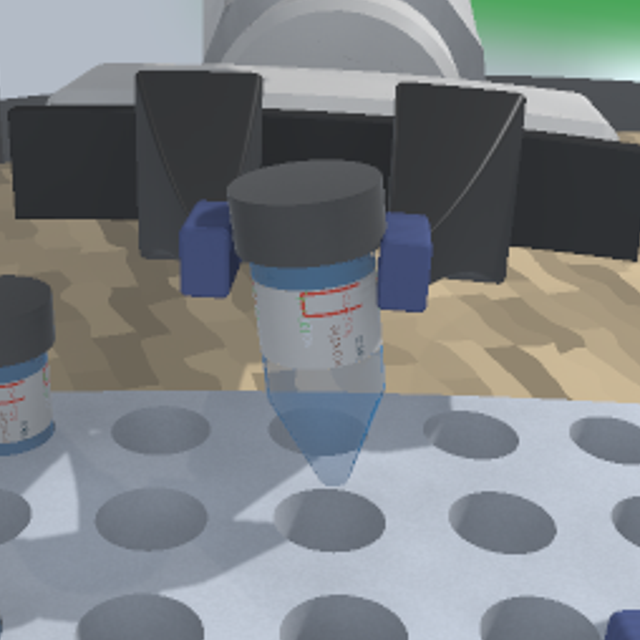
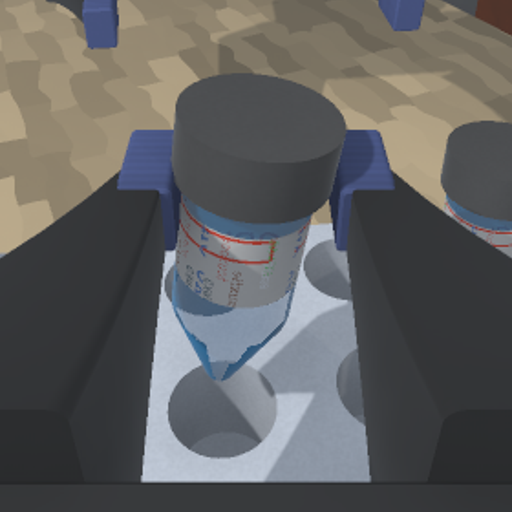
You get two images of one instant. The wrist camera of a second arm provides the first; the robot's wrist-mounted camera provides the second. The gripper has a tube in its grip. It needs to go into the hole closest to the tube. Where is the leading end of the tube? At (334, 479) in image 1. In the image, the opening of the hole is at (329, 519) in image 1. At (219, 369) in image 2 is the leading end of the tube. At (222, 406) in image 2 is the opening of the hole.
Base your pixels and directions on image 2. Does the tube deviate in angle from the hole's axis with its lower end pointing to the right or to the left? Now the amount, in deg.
8° left
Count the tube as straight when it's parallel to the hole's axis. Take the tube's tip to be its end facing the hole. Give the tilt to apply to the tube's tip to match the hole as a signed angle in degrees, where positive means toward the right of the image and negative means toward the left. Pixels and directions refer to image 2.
+8°
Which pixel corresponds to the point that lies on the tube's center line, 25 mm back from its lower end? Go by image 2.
(236, 264)
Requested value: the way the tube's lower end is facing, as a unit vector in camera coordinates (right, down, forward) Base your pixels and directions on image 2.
[-0.14, 0.84, 0.52]
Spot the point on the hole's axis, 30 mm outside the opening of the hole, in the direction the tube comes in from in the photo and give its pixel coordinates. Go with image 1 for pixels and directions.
(340, 365)
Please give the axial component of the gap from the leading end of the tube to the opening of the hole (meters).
0.009
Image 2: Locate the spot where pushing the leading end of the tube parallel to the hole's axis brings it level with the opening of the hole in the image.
(221, 401)
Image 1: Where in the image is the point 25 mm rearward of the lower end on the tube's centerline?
(321, 346)
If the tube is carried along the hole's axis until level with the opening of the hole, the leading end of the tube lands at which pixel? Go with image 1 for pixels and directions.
(331, 522)
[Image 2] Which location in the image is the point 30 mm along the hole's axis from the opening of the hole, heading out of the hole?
(217, 287)
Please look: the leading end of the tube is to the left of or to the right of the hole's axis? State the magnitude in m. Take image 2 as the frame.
0.000 m
